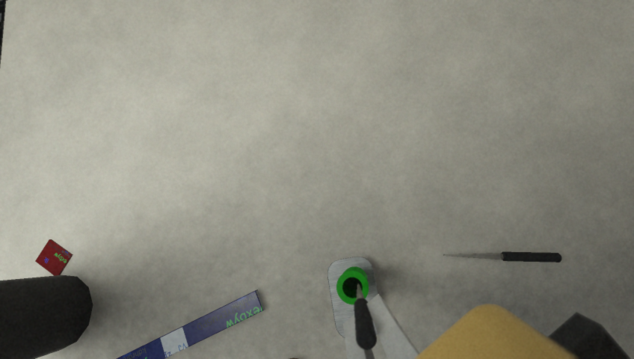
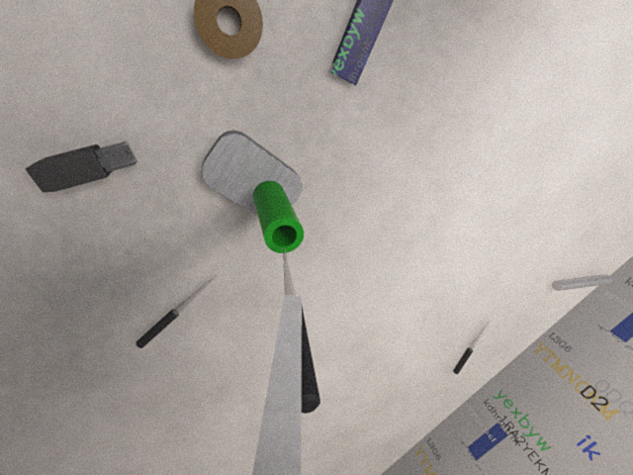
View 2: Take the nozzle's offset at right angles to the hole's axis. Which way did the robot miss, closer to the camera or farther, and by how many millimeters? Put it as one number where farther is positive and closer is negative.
+4 mm
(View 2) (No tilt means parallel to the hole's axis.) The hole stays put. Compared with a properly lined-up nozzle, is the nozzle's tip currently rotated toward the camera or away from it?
The tip is rotated 4.5° away from the camera.
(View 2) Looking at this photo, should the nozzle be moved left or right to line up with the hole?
It should be moved right.
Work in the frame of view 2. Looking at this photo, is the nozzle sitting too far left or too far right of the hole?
It's sitting too far left.
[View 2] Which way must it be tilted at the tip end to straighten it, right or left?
left
